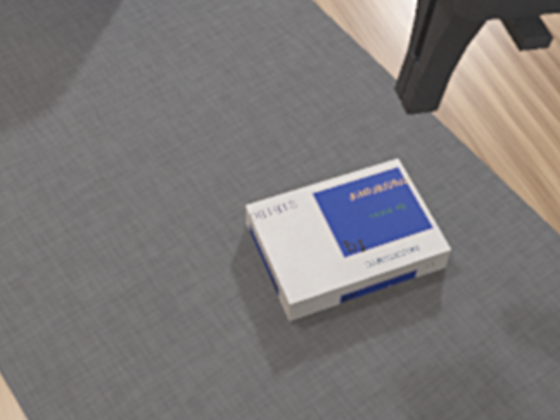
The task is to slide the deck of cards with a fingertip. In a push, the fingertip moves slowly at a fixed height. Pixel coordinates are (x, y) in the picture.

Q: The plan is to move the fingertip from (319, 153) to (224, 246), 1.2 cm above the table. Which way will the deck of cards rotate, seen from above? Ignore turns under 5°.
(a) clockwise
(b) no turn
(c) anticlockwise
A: c
